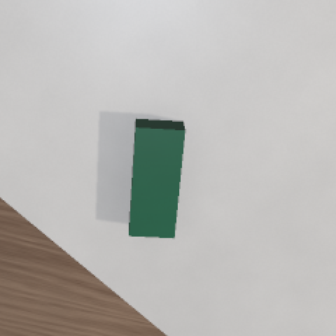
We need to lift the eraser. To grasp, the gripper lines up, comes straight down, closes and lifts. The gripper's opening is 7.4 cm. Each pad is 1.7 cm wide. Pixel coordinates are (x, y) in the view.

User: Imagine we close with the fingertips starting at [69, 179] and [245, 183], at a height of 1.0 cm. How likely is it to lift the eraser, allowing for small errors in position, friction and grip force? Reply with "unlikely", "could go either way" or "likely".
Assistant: could go either way
